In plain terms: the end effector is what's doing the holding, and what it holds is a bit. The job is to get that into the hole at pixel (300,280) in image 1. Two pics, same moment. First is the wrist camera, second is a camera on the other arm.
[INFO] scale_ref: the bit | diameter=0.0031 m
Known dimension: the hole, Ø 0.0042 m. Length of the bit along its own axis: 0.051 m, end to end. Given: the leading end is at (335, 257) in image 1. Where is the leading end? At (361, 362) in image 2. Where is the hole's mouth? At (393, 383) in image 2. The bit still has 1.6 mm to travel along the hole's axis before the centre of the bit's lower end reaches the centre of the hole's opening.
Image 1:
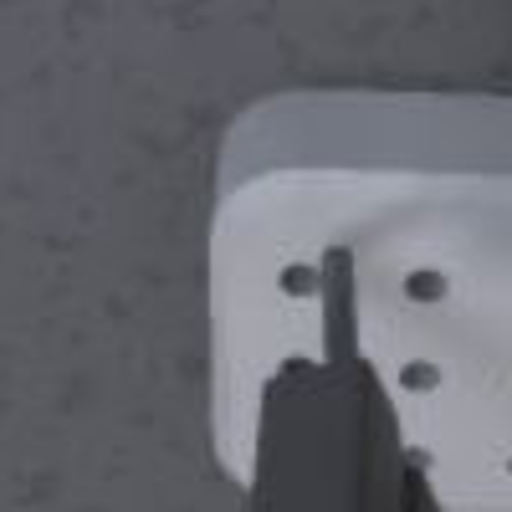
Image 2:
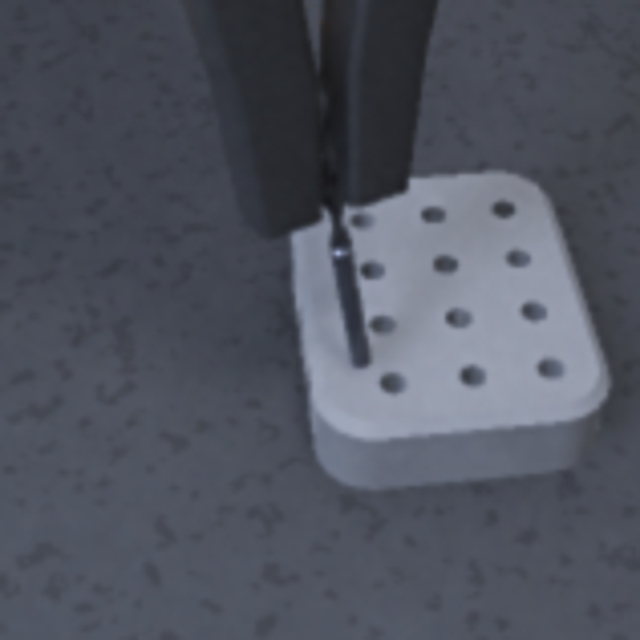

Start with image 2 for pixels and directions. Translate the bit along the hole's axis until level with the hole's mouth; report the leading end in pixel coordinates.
(361, 369)
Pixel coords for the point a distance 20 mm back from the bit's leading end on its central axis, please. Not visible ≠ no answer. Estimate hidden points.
(343, 262)
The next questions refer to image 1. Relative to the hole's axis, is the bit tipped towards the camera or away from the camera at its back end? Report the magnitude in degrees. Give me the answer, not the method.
7 degrees towards
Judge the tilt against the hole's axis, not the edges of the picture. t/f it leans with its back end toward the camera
true
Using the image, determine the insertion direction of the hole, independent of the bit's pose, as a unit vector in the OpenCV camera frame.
[0.02, -0.67, 0.75]
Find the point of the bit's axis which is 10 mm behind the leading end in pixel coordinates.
(339, 319)
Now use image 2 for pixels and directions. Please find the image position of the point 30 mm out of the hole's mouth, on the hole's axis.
(400, 234)
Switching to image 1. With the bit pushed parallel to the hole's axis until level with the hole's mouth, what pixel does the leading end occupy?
(336, 246)
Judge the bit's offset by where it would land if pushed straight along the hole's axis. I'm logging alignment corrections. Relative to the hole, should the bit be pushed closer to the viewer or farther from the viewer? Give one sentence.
It should be pushed farther from the viewer.
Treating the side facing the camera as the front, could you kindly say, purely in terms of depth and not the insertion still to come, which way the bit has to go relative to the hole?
Toward the back
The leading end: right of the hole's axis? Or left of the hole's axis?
right
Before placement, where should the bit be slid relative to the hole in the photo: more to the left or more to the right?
It should be slid more to the left.
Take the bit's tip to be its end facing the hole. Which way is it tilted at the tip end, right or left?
left
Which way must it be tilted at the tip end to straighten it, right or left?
right
